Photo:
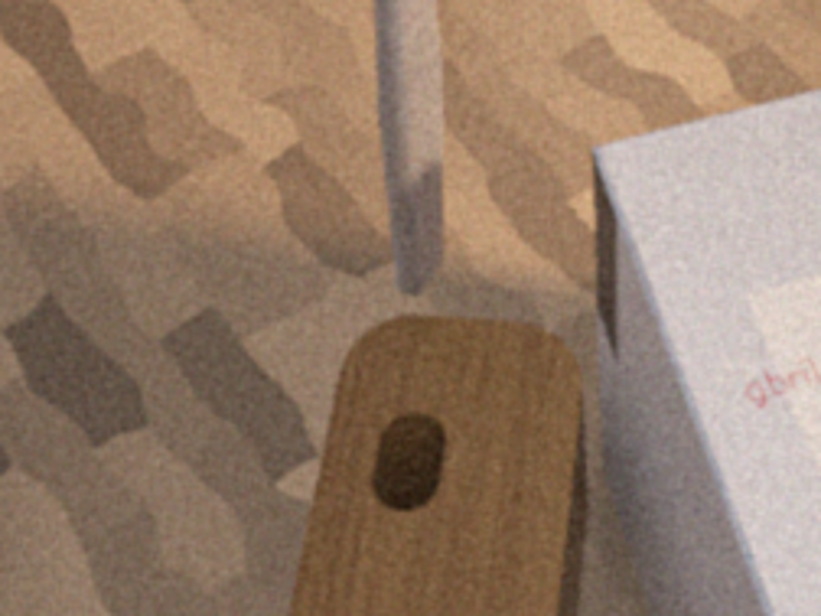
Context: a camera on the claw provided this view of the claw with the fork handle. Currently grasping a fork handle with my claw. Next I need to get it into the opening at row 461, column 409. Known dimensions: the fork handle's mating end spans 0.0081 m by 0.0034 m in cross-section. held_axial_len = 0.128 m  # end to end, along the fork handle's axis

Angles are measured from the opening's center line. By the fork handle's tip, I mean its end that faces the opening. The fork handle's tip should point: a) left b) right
b

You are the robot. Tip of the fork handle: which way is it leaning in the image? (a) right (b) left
b

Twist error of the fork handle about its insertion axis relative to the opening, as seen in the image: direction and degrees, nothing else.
clockwise 25°

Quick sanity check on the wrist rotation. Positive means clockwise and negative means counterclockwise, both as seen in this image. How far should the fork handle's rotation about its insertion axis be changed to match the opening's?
-25°

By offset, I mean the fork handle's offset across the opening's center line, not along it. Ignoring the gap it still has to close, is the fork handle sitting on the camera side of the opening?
No

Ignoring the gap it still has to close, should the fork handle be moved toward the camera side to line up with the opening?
Yes

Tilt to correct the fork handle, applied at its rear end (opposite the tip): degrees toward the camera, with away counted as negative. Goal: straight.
-10°

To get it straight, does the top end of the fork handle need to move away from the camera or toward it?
Away

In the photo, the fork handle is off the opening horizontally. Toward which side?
The right side

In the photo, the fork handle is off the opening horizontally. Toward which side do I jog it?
The left side
